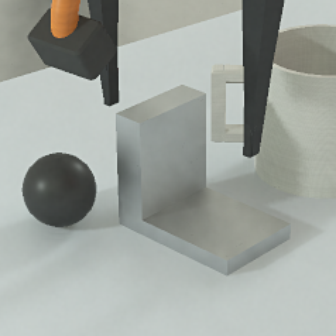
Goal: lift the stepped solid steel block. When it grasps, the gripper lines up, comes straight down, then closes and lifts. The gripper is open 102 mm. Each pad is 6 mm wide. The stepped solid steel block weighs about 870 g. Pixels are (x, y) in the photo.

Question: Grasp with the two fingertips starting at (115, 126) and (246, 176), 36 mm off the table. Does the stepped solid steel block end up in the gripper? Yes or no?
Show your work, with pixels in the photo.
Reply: Way in: clear.
The fingers overlap it by 36 mm from their tips.
Width at the pads: 19 mm
Once gripped, the pads press on it head-on.
Weight: about 870 g
Center of mass: (179, 181), 19 mm horizontally from the middle of where it's gripped
The pads can hold that.
Answer: Yes
